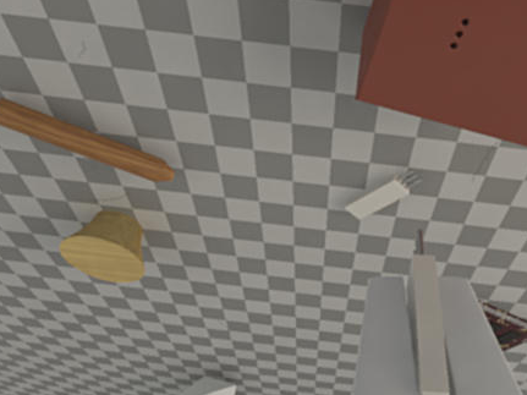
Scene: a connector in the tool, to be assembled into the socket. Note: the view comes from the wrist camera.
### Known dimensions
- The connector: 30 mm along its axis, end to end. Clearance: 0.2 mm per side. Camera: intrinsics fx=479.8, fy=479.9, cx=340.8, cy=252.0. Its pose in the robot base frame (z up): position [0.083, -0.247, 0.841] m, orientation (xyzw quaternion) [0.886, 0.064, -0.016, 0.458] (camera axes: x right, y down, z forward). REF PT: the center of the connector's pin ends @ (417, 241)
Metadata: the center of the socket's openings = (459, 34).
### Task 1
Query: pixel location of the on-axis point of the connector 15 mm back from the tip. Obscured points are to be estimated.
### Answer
(423, 312)

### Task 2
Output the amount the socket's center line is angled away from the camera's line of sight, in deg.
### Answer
30.6°

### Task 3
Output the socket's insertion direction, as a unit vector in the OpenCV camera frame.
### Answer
[0.09, -0.81, 0.58]

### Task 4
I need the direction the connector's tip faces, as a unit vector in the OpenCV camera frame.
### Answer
[0.05, -0.74, 0.67]

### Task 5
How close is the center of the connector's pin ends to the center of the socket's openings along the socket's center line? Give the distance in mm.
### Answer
41 mm

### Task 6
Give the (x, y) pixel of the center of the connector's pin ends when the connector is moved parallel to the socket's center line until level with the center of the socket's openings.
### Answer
(417, 96)

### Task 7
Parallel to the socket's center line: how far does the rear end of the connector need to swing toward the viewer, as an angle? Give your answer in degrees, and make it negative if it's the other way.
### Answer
-6.3

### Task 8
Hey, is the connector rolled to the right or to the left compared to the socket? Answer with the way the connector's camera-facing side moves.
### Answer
left

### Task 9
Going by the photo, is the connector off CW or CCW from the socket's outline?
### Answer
It's off 14.3° CCW.

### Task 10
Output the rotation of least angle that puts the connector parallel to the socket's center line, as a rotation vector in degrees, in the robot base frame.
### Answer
[7, -1, 0]

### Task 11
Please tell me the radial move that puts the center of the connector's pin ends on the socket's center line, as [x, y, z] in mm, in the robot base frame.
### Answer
[4.9, 15.3, 0.0]

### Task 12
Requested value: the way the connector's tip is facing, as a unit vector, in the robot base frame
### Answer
[-0.02, -0.12, -0.99]

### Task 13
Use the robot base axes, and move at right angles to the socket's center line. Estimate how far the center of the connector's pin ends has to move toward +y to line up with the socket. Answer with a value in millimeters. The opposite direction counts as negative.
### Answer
15

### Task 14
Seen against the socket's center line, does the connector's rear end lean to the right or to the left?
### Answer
right

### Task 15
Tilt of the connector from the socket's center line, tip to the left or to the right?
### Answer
left

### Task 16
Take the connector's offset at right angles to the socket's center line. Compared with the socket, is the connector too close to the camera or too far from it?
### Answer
Too far

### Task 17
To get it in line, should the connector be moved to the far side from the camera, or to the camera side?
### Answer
To the camera side, 13 mm.

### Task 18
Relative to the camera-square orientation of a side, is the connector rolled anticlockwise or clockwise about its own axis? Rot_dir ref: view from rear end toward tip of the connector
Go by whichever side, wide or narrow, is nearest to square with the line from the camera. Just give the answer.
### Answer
clockwise
